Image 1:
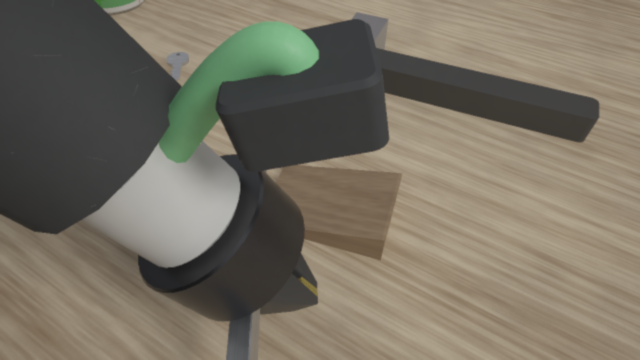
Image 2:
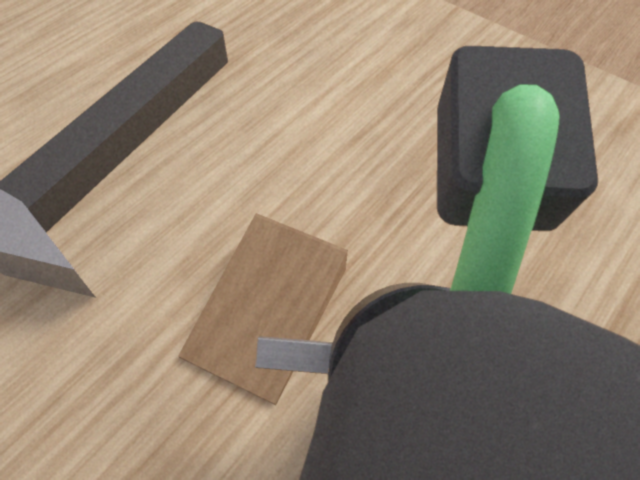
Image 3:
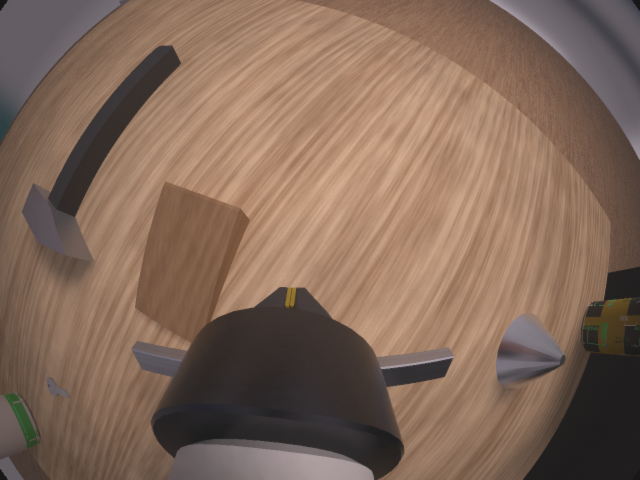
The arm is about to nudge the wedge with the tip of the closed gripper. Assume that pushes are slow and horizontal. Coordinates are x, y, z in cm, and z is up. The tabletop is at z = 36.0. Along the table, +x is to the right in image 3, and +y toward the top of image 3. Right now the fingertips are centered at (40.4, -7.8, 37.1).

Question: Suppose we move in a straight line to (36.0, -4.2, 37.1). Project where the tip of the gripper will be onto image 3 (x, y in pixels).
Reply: (215, 232)

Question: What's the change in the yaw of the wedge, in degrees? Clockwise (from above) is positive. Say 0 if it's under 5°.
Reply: -18

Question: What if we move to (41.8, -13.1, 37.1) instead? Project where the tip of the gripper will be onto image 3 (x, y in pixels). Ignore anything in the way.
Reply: (320, 395)

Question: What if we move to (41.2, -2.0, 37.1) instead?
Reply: (309, 194)
